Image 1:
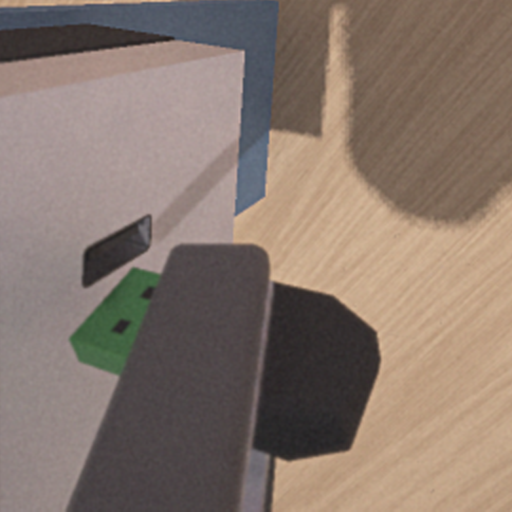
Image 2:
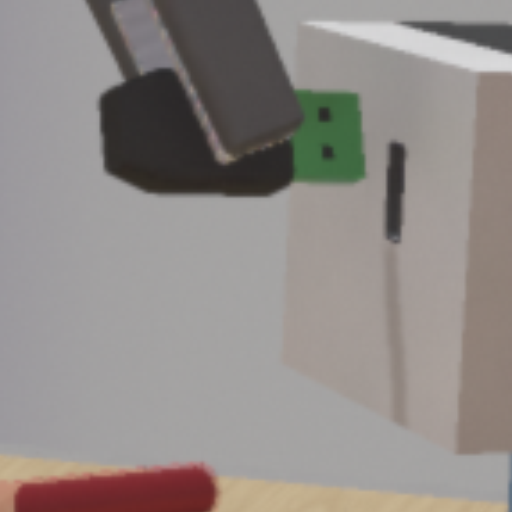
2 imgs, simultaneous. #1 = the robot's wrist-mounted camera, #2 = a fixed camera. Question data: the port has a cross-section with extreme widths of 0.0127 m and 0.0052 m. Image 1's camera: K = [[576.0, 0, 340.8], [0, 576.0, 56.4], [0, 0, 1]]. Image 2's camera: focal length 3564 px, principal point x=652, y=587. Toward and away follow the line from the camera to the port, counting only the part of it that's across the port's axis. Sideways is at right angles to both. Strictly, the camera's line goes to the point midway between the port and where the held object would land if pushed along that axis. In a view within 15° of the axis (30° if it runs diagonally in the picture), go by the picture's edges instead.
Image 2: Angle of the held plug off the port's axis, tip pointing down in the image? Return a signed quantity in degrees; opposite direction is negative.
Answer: 1

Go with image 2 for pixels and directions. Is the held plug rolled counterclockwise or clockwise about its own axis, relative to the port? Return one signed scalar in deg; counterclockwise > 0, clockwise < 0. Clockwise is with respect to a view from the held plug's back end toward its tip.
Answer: 20

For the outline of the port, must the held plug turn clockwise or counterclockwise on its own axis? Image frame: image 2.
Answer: Clockwise

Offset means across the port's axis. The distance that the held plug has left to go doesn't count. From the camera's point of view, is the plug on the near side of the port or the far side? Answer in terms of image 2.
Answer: The far side.

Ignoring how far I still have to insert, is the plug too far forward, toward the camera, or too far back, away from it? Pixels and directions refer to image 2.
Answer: It's too far back.

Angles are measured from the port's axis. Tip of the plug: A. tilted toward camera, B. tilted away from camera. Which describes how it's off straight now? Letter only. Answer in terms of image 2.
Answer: B
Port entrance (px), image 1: x=119, y=249
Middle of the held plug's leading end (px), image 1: x=106, y=311
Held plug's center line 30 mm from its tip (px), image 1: x=311, y=372
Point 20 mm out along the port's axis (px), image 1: x=239, y=288
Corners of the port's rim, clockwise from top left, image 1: x=85, y=250, x=150, y=215, x=148, y=247, x=84, y=287
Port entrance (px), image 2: x=395, y=192
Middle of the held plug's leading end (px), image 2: x=356, y=138
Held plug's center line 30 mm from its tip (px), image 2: x=154, y=131
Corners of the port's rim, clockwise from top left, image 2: x=390, y=143, x=404, y=148, x=399, y=241, x=385, y=235
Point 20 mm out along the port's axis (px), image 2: x=257, y=190
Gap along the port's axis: 4.2 mm
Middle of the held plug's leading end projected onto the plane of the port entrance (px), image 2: x=384, y=139
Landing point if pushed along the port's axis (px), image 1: x=82, y=302

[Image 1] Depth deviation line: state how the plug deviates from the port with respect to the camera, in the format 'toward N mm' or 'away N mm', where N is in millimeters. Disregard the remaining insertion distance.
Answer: toward 2.4 mm

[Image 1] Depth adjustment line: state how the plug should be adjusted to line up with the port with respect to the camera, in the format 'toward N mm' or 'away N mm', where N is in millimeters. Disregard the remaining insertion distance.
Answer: away 2.4 mm
